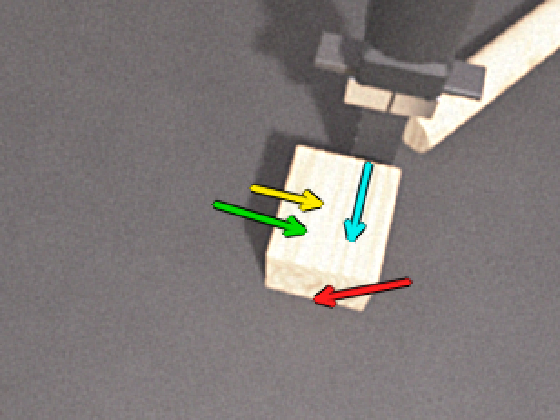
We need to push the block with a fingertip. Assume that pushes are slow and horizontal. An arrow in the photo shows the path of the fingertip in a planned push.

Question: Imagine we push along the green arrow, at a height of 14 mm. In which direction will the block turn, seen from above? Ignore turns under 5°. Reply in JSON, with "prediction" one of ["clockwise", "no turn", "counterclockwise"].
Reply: {"prediction": "no turn"}
